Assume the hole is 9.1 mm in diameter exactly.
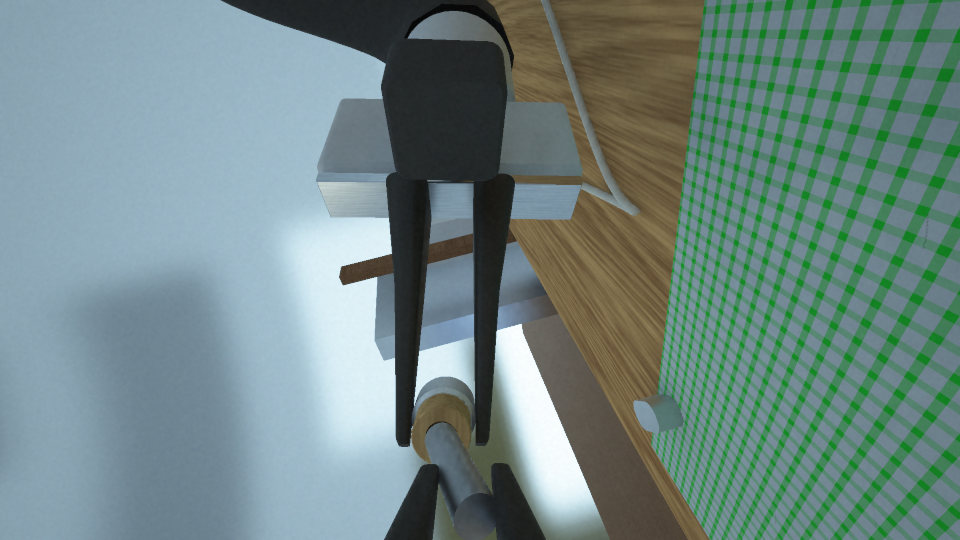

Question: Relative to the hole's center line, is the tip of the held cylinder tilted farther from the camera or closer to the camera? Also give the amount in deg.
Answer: 5° farther

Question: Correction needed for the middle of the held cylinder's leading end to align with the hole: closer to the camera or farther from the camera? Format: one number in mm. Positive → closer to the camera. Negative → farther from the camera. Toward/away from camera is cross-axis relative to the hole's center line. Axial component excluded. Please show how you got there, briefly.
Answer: Tip at [440, 438], hole at [441, 436]
Gap along the axis ≈ 6.7 mm
Pushed straight in, it lands at [442, 427]
Its miss has a component of 9.4 px closer to the camera
Scale that way ≈ 3.45 px/mm
Offset = 9.4 / 3.45 = 2.7 mm
=> -2.7

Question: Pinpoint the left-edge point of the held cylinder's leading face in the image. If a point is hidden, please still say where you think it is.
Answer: [424, 438]

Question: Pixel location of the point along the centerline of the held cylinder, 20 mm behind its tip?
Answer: [458, 477]

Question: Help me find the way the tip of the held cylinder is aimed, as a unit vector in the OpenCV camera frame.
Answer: [-0.29, 0.00, 0.96]

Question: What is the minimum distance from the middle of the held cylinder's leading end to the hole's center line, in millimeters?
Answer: 2.7
